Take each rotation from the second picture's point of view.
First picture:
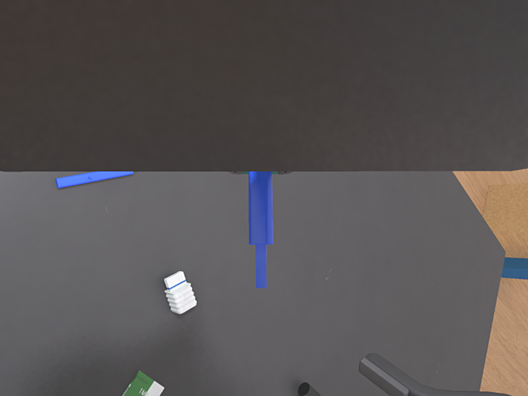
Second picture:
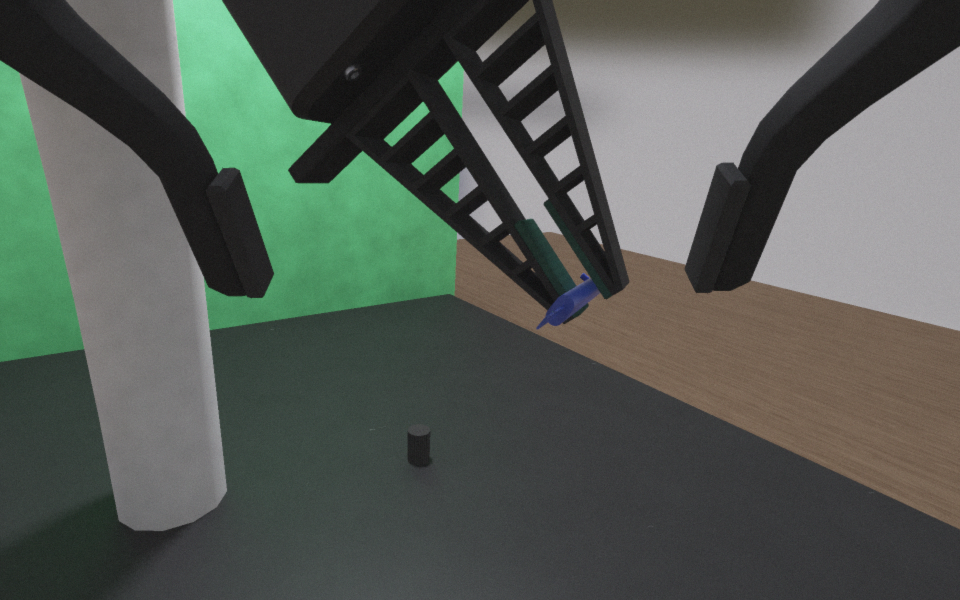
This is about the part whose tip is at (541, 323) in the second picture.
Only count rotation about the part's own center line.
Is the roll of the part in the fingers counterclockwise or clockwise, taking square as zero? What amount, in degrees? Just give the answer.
counterclockwise, 18°
